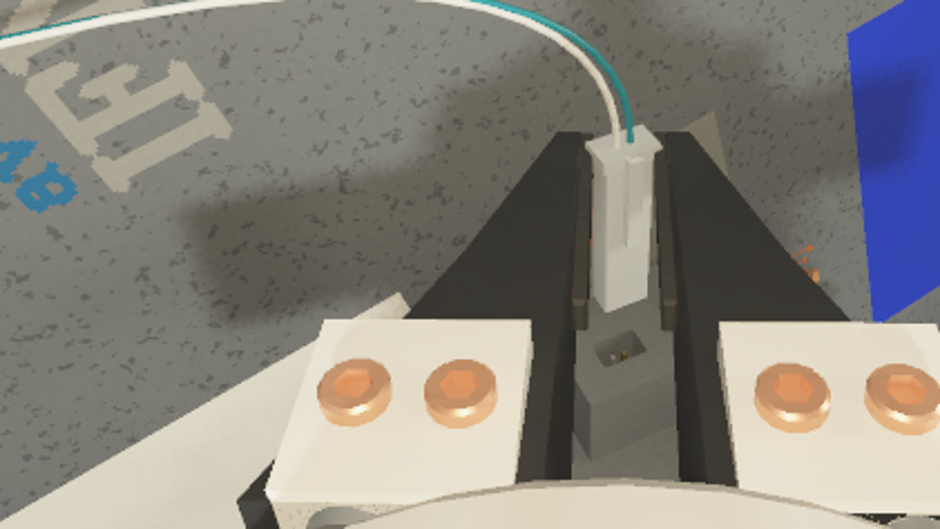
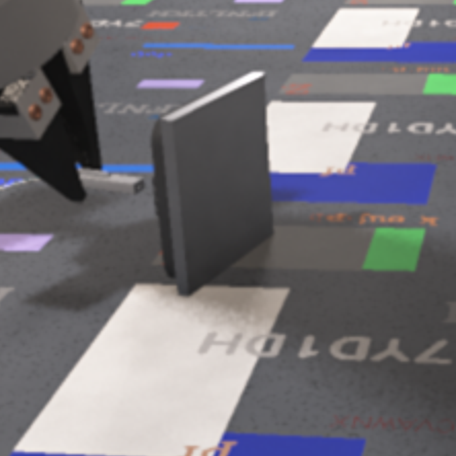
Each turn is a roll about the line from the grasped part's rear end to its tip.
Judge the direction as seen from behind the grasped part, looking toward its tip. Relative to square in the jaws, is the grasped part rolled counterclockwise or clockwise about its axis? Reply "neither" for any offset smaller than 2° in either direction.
Counterclockwise
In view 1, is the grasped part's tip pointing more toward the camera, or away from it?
Away
